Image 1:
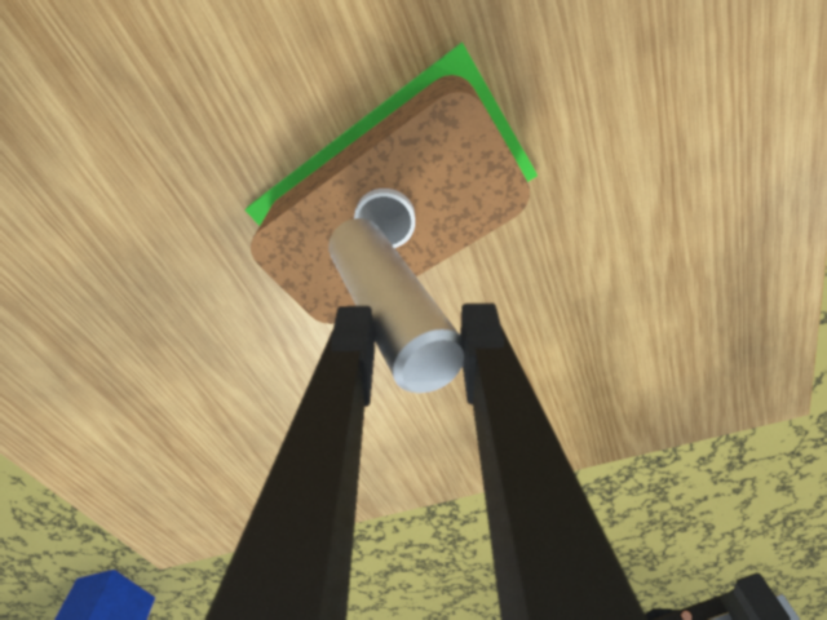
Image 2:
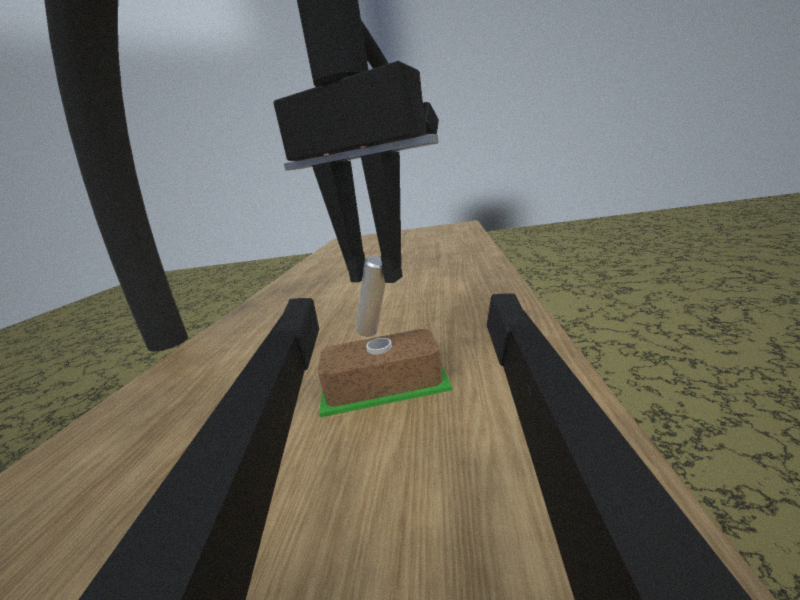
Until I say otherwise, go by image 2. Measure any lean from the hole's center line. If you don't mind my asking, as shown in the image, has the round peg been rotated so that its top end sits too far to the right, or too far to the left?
Its top end sits 17° too far to the right.
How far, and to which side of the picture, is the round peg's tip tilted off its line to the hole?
17° to the left
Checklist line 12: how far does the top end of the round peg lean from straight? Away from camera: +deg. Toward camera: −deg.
-13°
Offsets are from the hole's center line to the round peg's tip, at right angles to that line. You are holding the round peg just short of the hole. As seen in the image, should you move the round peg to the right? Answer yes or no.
Yes
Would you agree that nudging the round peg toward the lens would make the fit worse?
No
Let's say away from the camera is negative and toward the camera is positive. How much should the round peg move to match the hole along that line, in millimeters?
+4.6 mm
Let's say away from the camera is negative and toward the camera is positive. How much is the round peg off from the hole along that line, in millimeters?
-4.6 mm
